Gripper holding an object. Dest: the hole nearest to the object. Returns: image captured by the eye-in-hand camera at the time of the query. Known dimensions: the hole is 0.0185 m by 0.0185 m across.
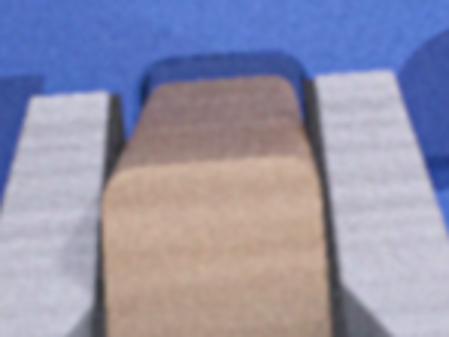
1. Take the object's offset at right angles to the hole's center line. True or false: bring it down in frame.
False

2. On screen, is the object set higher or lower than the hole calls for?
lower
